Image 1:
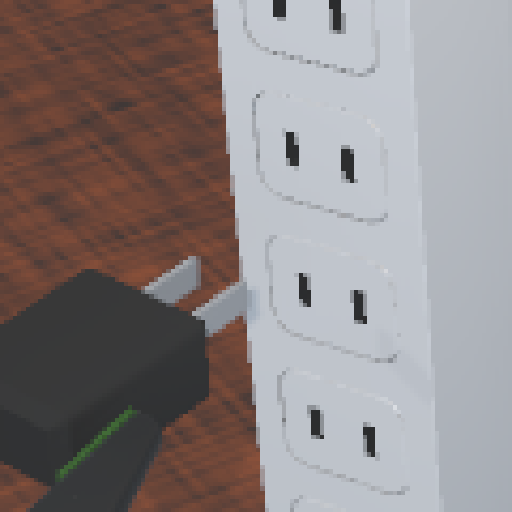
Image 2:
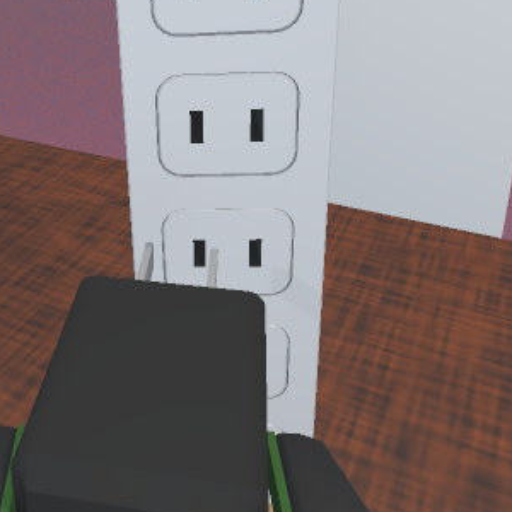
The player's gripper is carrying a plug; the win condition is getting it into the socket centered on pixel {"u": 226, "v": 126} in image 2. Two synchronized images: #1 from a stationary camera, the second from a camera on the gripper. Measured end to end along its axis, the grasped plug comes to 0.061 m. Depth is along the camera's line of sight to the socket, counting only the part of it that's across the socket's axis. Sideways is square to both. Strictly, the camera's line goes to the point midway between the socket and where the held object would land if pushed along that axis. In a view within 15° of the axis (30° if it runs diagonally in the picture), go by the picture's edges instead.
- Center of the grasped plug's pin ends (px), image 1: (221, 281)
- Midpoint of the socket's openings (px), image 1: (319, 157)
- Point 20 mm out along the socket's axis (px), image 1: (258, 206)
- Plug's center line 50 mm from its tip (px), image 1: (40, 405)
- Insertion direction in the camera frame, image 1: [0.66, -0.50, 0.57]
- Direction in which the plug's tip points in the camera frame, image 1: [0.73, -0.47, 0.50]
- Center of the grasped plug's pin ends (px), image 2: (181, 257)
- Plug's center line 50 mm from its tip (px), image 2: (144, 471)
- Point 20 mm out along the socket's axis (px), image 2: (233, 168)
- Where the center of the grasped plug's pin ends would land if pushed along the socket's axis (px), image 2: (181, 206)
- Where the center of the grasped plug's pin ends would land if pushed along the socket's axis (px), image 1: (283, 230)
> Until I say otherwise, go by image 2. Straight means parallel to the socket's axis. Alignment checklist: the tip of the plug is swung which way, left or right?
right
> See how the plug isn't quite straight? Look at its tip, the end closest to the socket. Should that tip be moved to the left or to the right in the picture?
Left
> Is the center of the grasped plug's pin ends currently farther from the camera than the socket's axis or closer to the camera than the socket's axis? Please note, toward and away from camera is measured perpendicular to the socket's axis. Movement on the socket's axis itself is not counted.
Farther
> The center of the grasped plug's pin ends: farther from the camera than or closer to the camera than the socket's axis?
Farther
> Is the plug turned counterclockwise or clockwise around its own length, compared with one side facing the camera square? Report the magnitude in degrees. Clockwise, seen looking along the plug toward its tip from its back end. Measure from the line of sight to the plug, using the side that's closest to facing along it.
Counterclockwise, 7°
